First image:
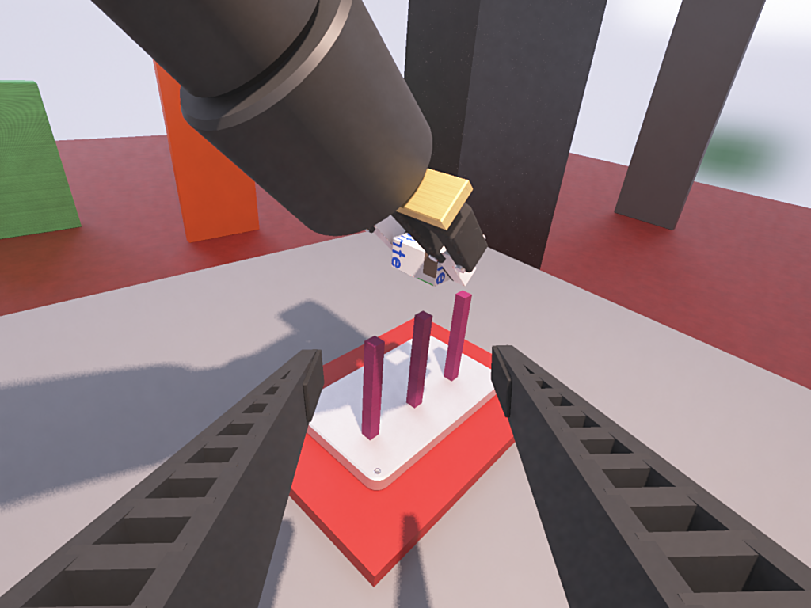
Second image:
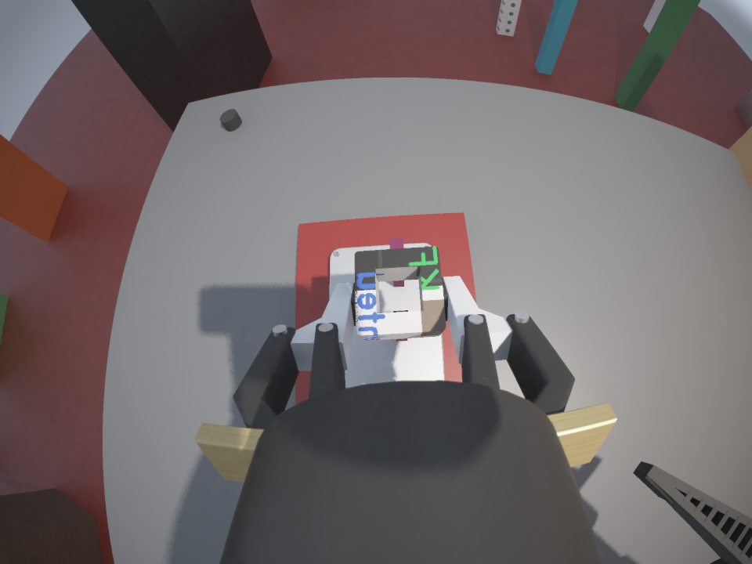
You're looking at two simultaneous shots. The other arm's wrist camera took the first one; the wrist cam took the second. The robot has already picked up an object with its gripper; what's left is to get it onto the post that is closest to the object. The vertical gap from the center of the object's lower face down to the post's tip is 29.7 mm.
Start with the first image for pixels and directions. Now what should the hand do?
It's lined up and straight, so slide it straight on.
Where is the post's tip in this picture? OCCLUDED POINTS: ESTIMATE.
(423, 315)
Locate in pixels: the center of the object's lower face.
(430, 267)
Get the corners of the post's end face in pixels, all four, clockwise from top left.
(414, 314), (423, 310), (432, 315), (424, 320)
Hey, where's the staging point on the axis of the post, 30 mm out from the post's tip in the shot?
(428, 268)
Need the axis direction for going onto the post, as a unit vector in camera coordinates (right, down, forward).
[-0.07, 0.86, 0.50]
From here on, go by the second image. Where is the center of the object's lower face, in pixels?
(399, 300)
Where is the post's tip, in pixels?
(401, 318)
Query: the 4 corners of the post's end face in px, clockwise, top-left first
(393, 311), (408, 310), (409, 325), (393, 326)
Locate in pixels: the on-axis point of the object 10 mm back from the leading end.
(399, 293)
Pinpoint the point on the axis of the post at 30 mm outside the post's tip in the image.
(400, 304)
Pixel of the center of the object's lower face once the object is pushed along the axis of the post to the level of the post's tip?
(400, 314)
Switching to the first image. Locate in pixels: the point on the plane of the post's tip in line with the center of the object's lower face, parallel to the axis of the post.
(425, 313)
